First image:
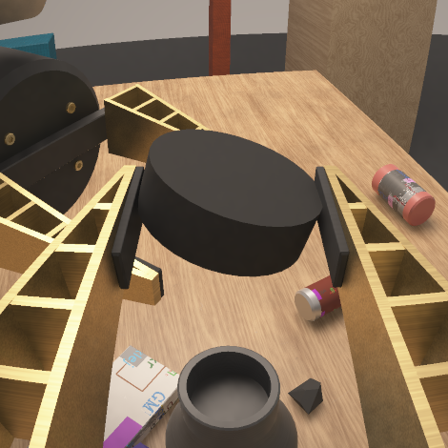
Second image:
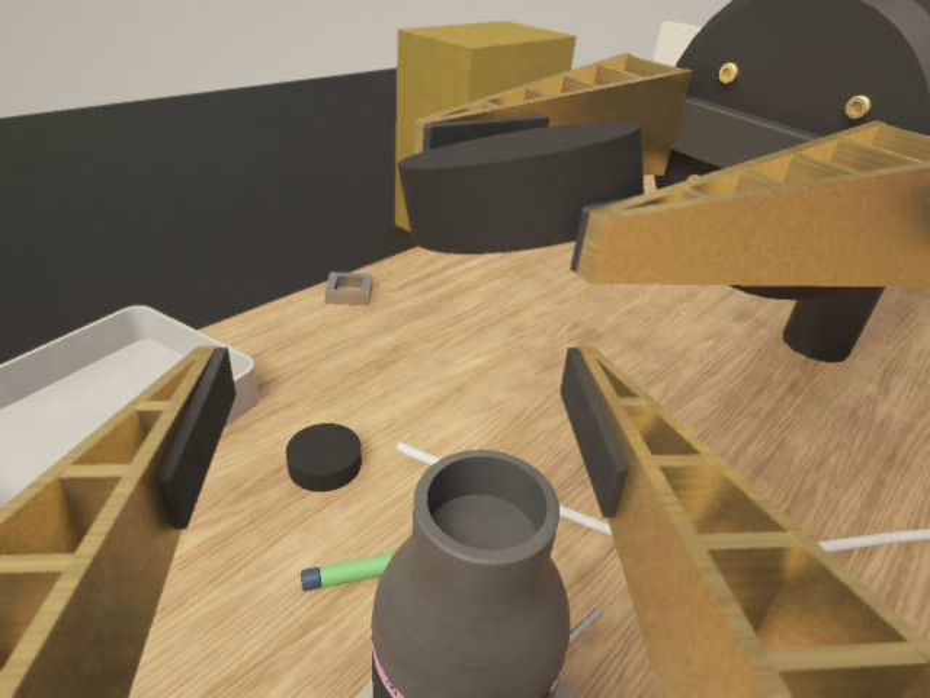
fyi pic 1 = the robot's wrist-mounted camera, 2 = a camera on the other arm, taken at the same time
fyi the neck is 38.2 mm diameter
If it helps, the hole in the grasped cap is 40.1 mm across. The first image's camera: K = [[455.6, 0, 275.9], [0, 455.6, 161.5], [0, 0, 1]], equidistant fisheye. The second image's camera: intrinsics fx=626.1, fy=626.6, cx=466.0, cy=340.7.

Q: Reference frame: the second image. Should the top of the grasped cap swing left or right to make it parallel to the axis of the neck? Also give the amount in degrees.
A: Right, 15°
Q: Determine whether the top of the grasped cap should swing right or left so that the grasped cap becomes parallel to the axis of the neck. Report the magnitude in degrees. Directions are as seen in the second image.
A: Right, 15°
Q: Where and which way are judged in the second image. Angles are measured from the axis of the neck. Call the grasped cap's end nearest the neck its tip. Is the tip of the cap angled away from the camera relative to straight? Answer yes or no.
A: no
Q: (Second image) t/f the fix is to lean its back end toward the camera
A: true
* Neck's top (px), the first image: (228, 384)
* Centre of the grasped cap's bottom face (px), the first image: (221, 218)
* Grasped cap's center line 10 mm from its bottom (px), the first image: (233, 185)
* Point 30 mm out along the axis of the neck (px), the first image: (226, 337)
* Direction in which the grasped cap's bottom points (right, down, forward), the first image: [-0.34, 0.86, 0.39]
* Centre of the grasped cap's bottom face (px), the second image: (525, 219)
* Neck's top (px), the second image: (487, 499)
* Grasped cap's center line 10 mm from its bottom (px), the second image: (518, 165)
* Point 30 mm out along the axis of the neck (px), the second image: (499, 411)
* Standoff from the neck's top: 78.2 mm
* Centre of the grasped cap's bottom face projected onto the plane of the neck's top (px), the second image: (486, 501)
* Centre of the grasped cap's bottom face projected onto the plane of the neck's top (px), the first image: (227, 383)
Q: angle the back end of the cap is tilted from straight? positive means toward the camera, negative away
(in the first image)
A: -4°
